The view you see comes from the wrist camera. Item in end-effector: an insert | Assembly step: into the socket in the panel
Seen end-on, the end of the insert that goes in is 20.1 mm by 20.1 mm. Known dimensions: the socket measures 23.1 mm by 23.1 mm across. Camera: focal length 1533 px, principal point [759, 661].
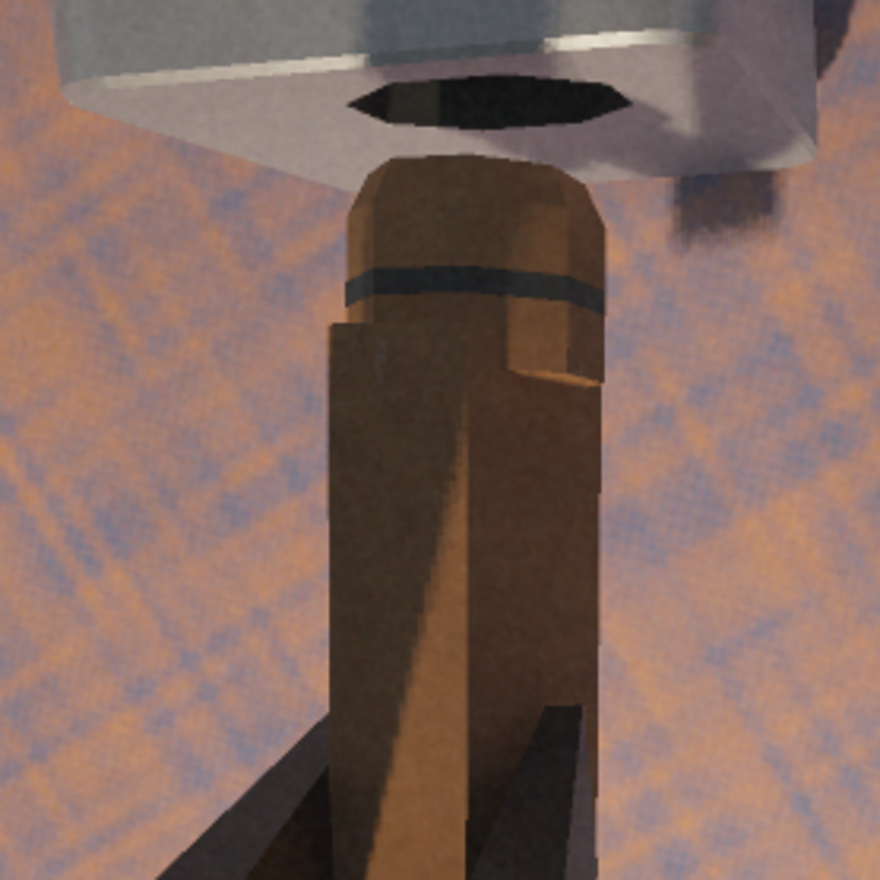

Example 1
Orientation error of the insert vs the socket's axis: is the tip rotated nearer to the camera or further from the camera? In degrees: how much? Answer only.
4° further

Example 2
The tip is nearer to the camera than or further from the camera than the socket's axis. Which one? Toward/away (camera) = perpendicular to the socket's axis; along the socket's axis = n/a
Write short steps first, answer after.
Tip at [477, 179], socket at [492, 104]
Gap along the axis ≈ 6.9 mm
Pushed straight in, it lands at [471, 94]
Its miss has a component of 10.9 px nearer to the camera
Scale that way ≈ 2.34 px/mm
Offset = 10.9 / 2.34 = 4.7 mm
=> Nearer

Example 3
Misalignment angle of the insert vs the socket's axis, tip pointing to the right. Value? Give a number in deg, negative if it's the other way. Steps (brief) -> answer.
Tip at [477, 179]
50 mm back along its center line: [475, 764]
If it were straight, that would be at [520, 755]
The difference has a component of 44.6 px to the left
At about 11.44 px/mm, that's 44.6 / 11.44 = 3.9 mm
Its back end leans asin(3.9 / 50) = 4° that way, so its tip points to the right
=> 4

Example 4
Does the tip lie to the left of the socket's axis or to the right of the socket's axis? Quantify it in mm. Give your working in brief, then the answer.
Tip at [477, 179], socket at [492, 104]
Gap along the axis ≈ 6.9 mm
Pushed straight in, it lands at [471, 94]
Its miss has a component of 20.6 px to the left
Scale that way ≈ 11.86 px/mm
Offset = 20.6 / 11.86 = 1.7 mm
=> 1.7 mm left
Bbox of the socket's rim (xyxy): [351, 75, 630, 129]
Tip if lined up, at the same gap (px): [498, 186]
